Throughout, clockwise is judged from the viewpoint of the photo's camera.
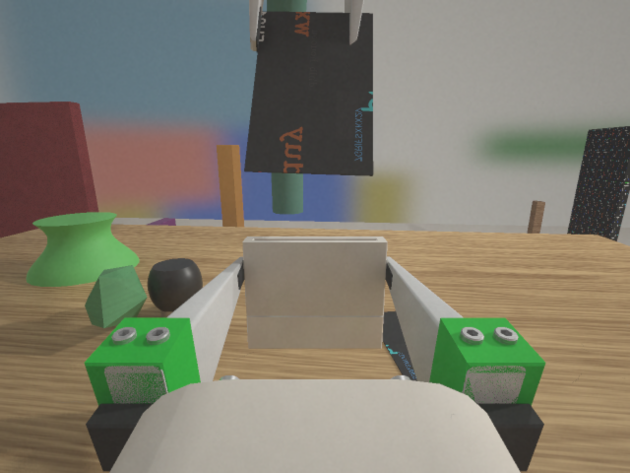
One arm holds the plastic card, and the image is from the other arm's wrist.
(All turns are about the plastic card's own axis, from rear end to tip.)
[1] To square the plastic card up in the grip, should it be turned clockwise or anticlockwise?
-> clockwise
